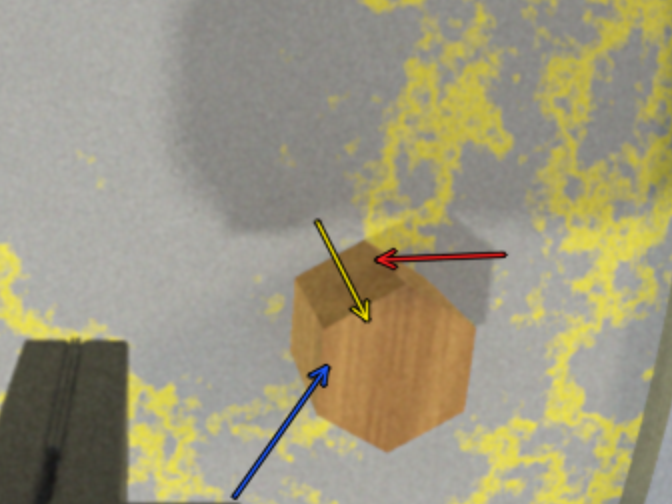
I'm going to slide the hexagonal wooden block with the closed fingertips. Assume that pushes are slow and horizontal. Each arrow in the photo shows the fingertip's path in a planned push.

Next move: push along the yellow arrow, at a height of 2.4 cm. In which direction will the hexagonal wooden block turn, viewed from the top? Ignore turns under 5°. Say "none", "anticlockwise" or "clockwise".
none
